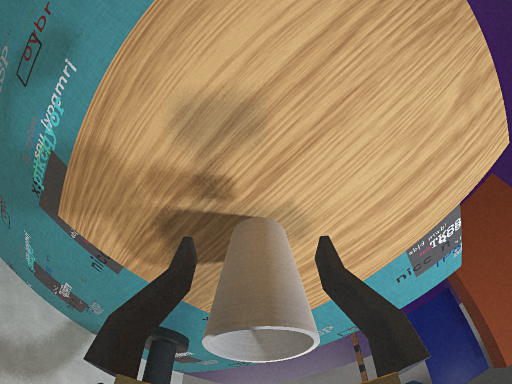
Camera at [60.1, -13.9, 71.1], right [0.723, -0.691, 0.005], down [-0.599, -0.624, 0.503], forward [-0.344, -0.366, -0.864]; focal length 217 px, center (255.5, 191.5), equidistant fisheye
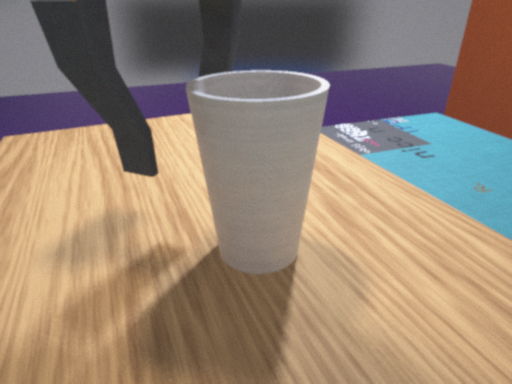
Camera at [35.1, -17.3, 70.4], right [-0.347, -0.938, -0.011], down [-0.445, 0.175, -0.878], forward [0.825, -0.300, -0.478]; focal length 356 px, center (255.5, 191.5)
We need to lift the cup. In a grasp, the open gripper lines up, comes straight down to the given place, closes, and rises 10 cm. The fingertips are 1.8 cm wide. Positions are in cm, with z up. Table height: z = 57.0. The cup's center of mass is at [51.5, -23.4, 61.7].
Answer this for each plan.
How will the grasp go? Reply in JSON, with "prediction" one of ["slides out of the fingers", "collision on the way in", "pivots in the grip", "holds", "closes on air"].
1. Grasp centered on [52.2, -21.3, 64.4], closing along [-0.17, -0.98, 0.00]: {"prediction": "holds"}
